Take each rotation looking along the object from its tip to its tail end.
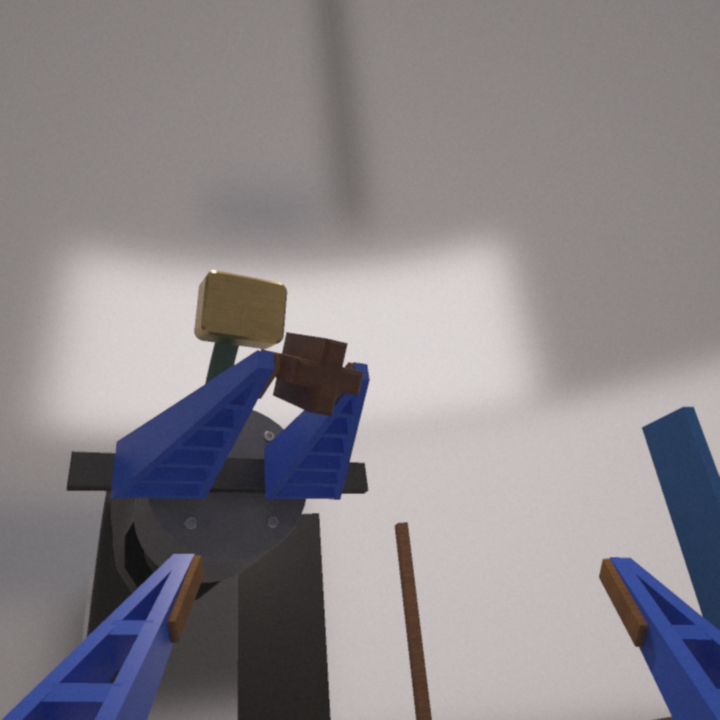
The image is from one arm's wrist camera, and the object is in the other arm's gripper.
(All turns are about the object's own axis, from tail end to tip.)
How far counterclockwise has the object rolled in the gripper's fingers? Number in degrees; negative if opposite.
-5
